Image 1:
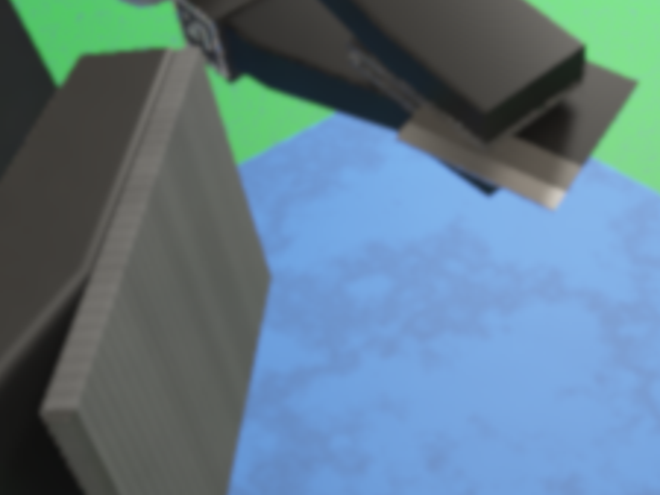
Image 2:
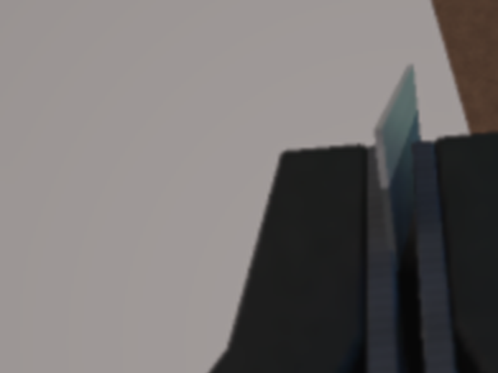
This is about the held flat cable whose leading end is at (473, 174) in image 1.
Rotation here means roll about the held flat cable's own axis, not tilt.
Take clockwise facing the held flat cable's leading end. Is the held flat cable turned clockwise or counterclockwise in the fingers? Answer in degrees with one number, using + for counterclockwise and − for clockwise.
-5

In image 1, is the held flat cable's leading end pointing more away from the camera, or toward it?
toward

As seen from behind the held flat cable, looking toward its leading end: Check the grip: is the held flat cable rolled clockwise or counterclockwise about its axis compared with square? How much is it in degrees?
counterclockwise, 5°
